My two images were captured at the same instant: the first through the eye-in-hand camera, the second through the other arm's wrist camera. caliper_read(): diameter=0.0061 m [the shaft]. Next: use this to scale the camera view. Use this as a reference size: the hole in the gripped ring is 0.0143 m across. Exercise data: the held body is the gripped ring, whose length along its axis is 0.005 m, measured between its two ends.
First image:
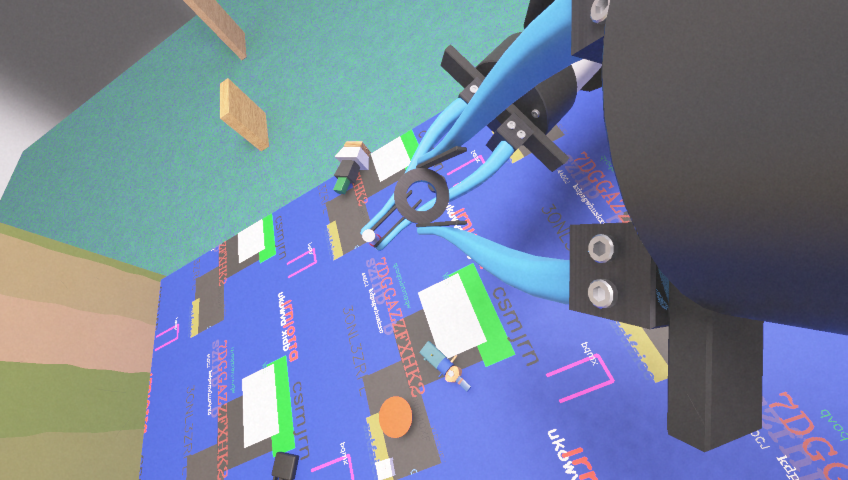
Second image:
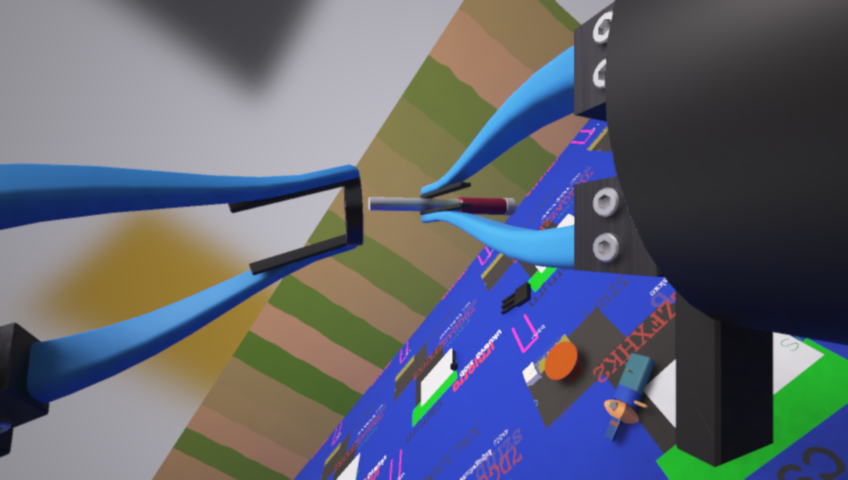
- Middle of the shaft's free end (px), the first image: [368, 235]
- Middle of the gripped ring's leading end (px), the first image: [421, 197]
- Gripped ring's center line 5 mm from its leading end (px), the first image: [421, 195]
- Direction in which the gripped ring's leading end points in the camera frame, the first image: [-0.05, -0.02, 1.00]
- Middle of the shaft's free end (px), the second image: [369, 203]
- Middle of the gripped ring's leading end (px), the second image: [360, 209]
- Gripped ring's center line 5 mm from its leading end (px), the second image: [346, 210]
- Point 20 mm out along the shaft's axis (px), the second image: [322, 202]
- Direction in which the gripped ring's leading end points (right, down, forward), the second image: [0.97, -0.05, 0.22]
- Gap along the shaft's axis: 0.70 cm
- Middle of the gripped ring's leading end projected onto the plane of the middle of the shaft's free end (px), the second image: [380, 209]
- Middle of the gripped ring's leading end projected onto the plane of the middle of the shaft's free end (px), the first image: [420, 199]
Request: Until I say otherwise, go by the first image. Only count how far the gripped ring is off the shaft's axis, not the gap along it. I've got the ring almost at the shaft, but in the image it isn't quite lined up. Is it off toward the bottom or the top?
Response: top
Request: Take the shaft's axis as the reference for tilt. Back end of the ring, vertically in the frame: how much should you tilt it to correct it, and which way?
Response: 4°, up
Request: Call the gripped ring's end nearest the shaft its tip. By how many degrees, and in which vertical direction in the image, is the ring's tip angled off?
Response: 4° up
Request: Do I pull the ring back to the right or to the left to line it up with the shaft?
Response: left
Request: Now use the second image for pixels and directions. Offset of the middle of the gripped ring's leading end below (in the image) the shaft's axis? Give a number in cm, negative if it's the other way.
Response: +0.24
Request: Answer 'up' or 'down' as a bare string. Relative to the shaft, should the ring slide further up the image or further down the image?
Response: up
